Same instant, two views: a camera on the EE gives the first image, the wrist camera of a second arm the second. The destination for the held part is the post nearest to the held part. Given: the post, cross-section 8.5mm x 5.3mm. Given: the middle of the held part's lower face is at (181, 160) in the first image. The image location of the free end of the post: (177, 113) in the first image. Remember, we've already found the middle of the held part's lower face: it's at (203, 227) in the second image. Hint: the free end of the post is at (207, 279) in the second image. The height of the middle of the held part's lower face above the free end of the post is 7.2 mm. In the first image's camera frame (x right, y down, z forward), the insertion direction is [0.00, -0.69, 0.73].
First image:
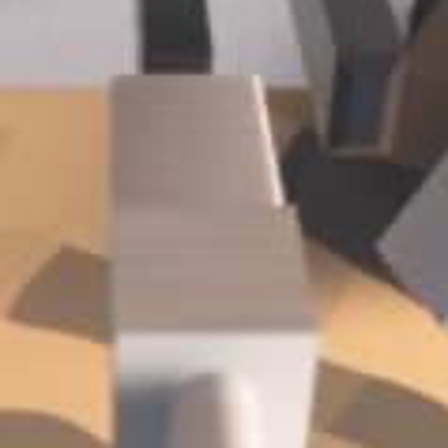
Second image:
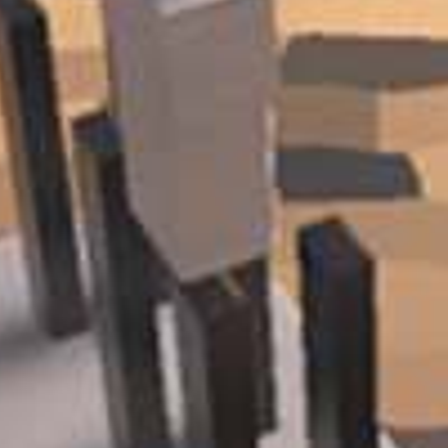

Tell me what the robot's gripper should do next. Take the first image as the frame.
It's lined up and straight, so push it straight on.
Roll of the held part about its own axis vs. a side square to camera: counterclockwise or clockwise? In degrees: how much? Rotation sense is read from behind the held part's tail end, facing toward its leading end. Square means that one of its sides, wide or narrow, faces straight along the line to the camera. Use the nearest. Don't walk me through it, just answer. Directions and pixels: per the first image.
7° clockwise
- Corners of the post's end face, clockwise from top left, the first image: (161, 77), (196, 77), (192, 147), (158, 147)
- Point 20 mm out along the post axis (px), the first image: (190, 256)
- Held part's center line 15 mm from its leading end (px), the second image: (193, 109)
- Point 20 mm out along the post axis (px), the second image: (194, 127)
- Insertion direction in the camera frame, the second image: [-0.02, 0.79, 0.61]
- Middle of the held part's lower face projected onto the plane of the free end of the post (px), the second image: (207, 279)
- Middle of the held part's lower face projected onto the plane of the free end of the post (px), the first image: (177, 113)
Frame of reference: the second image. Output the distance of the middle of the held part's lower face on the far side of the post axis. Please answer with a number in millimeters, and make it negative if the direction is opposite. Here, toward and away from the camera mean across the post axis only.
0.0
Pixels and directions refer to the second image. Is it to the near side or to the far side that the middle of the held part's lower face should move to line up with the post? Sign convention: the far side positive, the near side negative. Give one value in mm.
0.0
